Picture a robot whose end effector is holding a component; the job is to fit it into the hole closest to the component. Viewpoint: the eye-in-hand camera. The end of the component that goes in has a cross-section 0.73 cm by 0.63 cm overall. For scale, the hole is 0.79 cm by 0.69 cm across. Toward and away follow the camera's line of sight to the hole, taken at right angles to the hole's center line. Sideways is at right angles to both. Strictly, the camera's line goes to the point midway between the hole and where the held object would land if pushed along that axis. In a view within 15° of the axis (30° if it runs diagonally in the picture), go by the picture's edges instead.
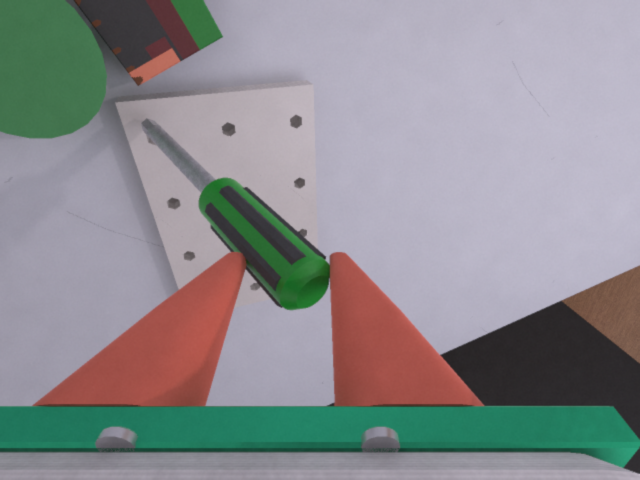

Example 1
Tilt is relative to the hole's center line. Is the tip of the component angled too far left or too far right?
Too far left
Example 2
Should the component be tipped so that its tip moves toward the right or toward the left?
Its tip should move toward the right.
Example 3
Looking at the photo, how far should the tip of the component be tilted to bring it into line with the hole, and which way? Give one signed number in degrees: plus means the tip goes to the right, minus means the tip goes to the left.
20°
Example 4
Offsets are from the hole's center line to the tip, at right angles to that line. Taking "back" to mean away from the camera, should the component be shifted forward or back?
back
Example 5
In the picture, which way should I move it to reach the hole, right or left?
right
